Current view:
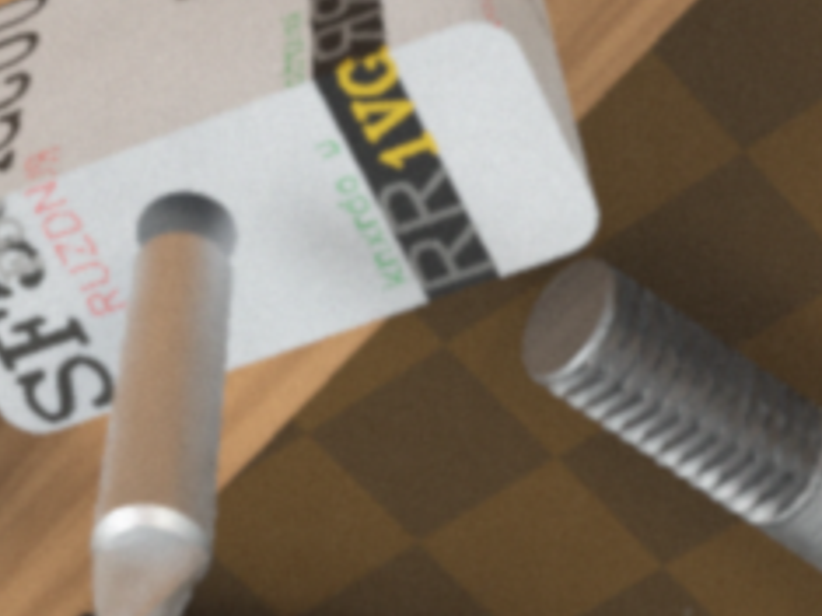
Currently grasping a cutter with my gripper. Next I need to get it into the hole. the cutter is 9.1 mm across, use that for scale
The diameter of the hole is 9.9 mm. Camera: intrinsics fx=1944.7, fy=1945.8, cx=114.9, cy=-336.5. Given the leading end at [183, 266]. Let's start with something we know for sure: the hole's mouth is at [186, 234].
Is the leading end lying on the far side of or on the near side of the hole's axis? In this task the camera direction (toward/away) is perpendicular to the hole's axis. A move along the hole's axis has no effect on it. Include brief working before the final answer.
Leading end at [183, 266], hole at [186, 234]
Gap along the axis ≈ 12.2 mm
Pushed straight in, it lands at [189, 185]
Its miss has a component of 48.5 px to the near side
Scale that way ≈ 8.73 px/mm
Offset = 48.5 / 8.73 = 5.6 mm
Answer: near side
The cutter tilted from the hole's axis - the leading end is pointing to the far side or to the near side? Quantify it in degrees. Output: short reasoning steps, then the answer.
If it were straight, the cutter would be seen about 38° from end-on
It's seen about 41° from end-on
Its rear end leans 41 - 38 = 3° to the far side, so its leading end points to the near side
Answer: near side, 3°
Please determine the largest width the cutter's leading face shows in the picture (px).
80 px
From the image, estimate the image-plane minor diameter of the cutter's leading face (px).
63 px
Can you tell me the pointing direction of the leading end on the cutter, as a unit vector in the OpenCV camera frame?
[0.11, -0.40, 0.91]
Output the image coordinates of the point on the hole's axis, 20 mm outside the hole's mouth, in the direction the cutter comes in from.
[176, 376]
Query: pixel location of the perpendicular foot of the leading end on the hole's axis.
[180, 316]
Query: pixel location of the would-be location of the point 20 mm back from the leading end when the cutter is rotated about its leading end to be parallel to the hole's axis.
[172, 424]
